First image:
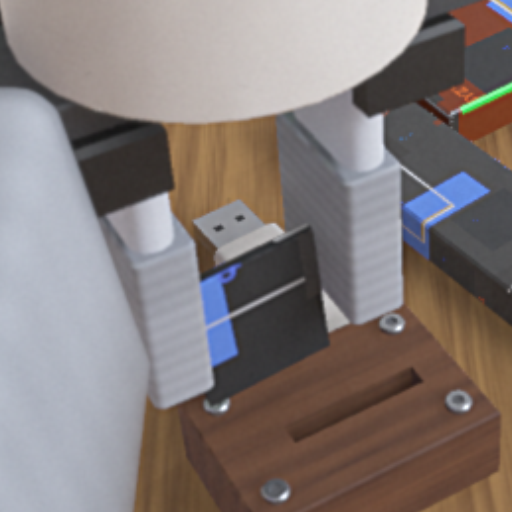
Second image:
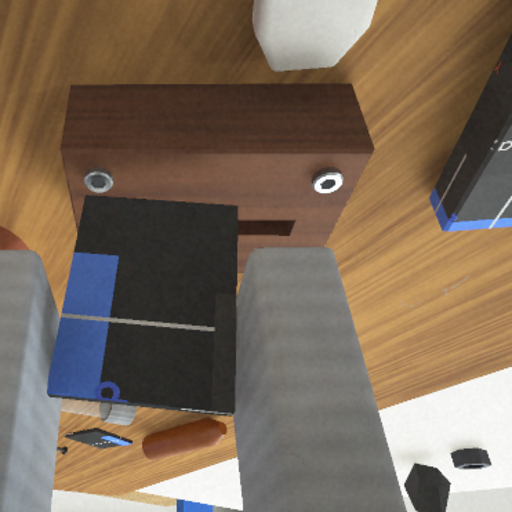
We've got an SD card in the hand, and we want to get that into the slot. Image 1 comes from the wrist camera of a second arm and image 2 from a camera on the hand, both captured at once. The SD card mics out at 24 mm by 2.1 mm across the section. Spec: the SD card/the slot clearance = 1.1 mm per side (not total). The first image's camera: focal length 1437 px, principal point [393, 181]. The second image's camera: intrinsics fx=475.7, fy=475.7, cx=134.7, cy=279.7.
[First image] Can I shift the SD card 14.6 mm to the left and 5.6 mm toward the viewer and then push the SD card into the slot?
No. That move goes the wrong way. Swing the SD card's tail end 3 degrees to the right and 6 degrees away from the viewer, pivoting on its leading end. Move the SD card 14.6 mm to the right and 5.6 mm toward the viewer. Then guide it straight in.
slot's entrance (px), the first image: [354, 403]
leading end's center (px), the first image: [269, 372]
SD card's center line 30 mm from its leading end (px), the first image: [246, 264]
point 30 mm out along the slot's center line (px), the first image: [347, 282]
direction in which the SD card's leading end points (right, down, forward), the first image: [0.06, 0.68, 0.73]
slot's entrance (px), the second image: [219, 227]
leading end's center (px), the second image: [160, 203]
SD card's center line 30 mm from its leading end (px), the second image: [140, 389]
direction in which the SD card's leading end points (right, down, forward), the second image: [0.11, -0.88, 0.46]
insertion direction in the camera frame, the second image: [0.03, -0.84, 0.54]
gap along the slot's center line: 4.2 mm
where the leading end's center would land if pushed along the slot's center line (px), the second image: [160, 184]
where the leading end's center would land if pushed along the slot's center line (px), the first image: [270, 388]
